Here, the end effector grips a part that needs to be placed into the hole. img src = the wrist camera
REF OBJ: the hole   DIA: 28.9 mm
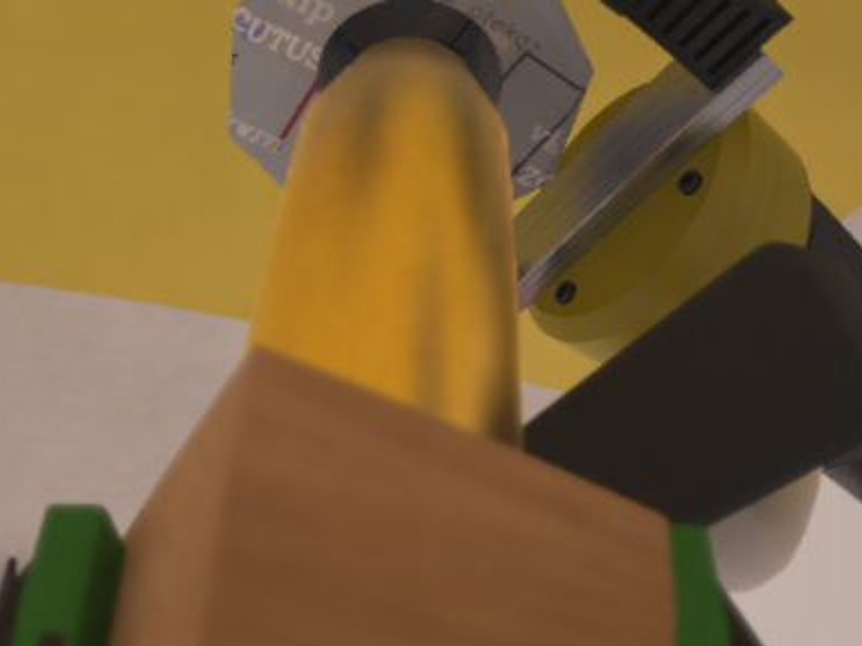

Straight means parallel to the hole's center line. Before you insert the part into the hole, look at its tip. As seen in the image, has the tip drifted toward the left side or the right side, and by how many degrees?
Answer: The right side, 2.7 degrees

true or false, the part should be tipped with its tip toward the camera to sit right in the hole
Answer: false

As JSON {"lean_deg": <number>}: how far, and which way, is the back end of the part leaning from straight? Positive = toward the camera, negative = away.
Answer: {"lean_deg": -4.6}

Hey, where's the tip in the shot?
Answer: (409, 90)

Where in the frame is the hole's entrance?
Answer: (409, 80)

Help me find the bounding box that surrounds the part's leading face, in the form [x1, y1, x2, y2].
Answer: [346, 36, 473, 139]

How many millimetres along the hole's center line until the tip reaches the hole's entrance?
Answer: 4 mm

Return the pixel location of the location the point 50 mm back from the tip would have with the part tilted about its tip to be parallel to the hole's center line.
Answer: (407, 303)

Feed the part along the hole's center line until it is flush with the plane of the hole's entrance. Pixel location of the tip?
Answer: (409, 80)

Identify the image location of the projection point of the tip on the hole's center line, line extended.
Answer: (409, 90)
